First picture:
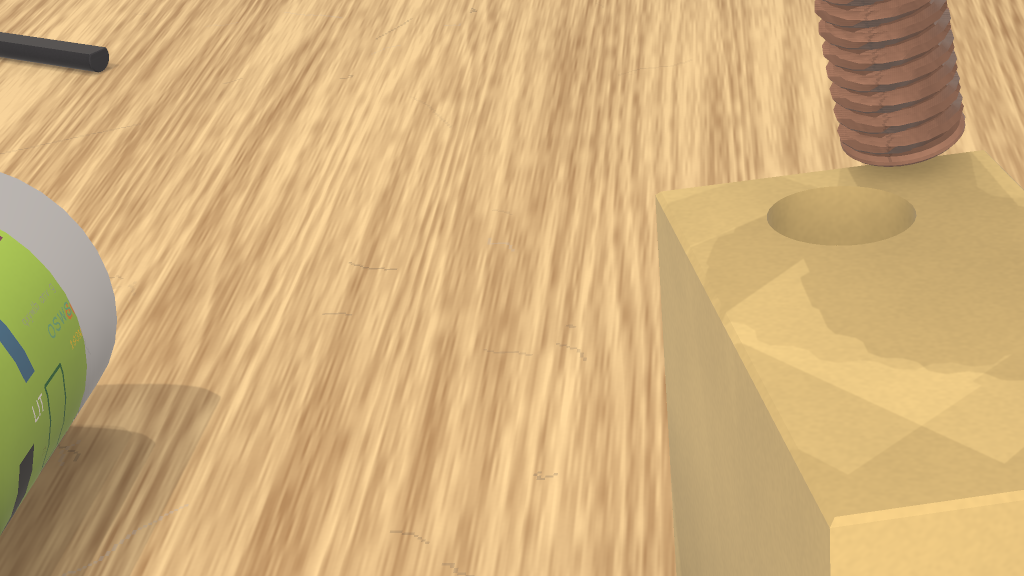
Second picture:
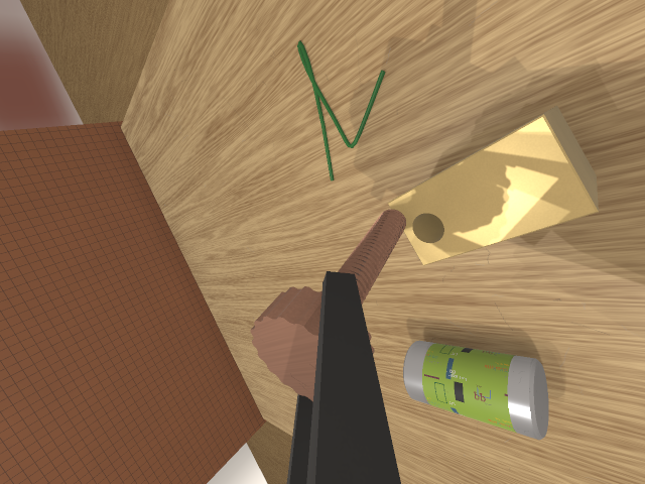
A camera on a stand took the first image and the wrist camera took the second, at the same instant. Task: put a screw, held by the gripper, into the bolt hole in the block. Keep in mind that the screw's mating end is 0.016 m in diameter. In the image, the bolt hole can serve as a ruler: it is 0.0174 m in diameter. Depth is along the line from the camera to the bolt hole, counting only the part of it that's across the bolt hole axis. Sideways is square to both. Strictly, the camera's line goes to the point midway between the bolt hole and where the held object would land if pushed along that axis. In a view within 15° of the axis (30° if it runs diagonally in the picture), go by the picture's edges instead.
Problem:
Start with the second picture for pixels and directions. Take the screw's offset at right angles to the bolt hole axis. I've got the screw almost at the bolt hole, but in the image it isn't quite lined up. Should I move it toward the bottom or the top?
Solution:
bottom

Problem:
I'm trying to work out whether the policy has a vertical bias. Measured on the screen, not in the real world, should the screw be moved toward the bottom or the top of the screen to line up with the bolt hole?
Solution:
Bottom

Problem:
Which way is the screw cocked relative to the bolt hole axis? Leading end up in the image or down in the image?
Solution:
up

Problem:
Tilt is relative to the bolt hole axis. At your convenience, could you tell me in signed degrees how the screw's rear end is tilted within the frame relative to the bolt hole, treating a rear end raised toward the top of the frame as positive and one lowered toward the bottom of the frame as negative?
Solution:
-12°

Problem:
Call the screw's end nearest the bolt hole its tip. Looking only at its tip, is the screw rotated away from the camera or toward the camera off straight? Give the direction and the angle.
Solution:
Away from the camera, 4°

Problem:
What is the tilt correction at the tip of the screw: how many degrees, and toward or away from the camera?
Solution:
4° toward the camera

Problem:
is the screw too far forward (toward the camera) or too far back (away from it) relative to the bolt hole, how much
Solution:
too far back, 11.9 mm

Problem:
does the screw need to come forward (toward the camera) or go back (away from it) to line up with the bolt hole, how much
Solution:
forward, 11.9 mm
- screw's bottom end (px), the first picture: (902, 135)
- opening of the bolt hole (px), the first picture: (841, 214)
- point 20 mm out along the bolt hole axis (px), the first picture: (839, 53)
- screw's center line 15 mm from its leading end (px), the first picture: (885, 29)
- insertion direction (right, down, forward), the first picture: [0.08, 0.90, 0.43]
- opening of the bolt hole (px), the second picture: (427, 228)
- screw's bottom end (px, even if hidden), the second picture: (393, 221)
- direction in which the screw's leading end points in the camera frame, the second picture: [0.47, -0.49, 0.73]
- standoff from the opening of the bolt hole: 2.8 mm
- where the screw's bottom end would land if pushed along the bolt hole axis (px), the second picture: (395, 219)
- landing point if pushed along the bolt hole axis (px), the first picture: (902, 156)

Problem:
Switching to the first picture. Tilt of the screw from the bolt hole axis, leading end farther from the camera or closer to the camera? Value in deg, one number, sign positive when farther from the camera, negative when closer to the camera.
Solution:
9

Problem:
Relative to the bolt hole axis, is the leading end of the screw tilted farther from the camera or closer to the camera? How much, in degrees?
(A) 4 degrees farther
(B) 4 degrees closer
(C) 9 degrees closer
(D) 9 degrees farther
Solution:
D
